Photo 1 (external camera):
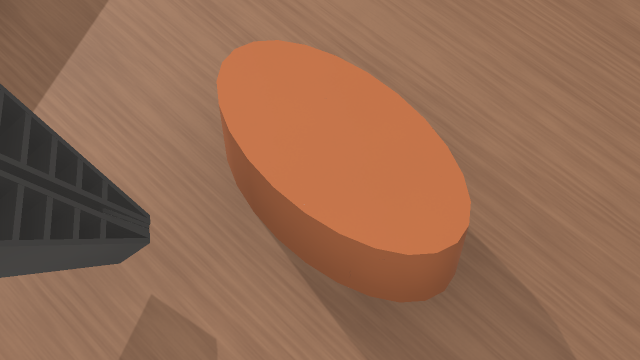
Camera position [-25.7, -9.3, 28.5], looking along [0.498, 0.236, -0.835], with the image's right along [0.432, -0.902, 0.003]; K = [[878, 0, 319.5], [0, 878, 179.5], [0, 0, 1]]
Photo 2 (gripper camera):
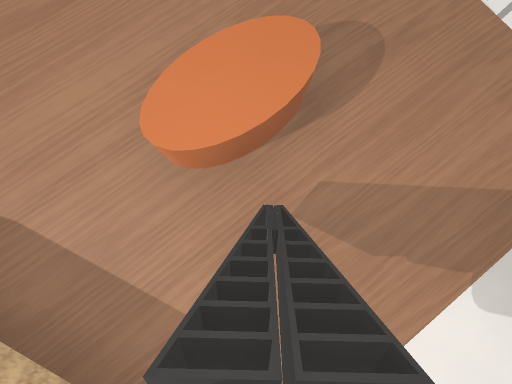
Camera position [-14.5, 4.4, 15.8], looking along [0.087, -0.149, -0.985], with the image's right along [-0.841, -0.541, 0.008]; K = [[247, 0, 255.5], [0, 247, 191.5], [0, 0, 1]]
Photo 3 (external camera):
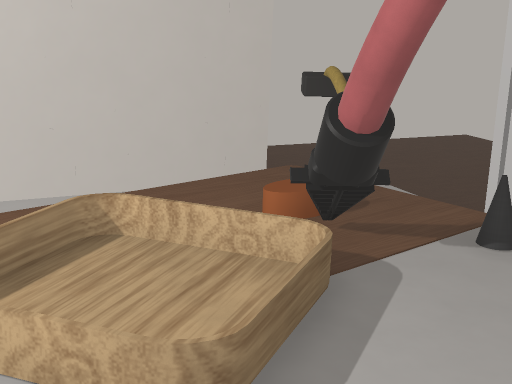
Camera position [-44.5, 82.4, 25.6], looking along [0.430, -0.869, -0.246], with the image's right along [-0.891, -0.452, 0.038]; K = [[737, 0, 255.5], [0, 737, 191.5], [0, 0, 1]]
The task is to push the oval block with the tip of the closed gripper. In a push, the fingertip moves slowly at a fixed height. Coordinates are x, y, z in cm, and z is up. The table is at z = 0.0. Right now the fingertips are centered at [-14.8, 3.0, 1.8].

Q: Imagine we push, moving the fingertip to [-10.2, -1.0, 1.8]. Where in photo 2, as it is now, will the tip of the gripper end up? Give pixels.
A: [243, 120]

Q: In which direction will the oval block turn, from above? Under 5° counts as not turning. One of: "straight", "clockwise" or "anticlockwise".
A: straight

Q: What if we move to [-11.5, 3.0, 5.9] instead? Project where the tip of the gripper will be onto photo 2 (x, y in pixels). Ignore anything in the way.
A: [211, 166]
